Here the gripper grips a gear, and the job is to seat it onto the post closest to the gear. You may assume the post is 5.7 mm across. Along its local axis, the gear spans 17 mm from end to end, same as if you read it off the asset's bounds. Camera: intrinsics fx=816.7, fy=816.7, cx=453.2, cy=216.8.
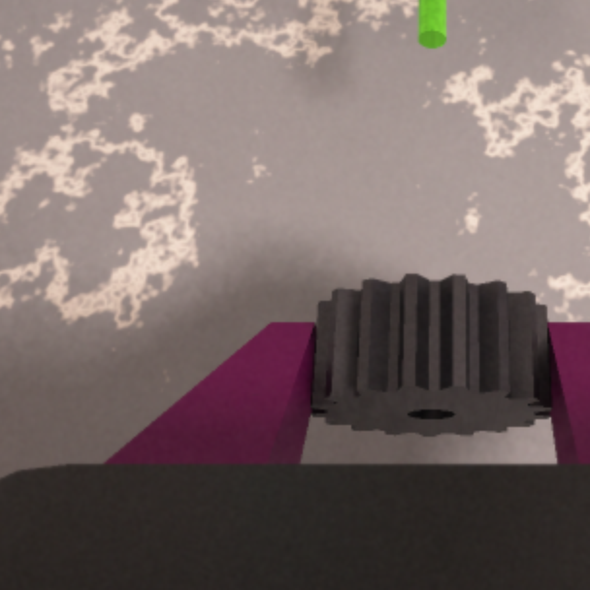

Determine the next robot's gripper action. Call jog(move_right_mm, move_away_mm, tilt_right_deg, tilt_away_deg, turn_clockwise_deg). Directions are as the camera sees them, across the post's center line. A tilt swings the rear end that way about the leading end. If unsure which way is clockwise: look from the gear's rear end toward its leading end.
jog(-0.4, -0.6, 0, 0, 0)
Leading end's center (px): [432, 314]
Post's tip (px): [432, 39]
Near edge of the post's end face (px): [432, 30]
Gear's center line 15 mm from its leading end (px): [431, 403]
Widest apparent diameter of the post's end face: 29 px
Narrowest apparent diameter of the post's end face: 18 px
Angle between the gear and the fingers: 39°
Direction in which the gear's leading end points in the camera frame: [0.00, -0.90, 0.43]
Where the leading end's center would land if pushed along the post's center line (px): [434, 41]
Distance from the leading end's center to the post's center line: 0.7 mm
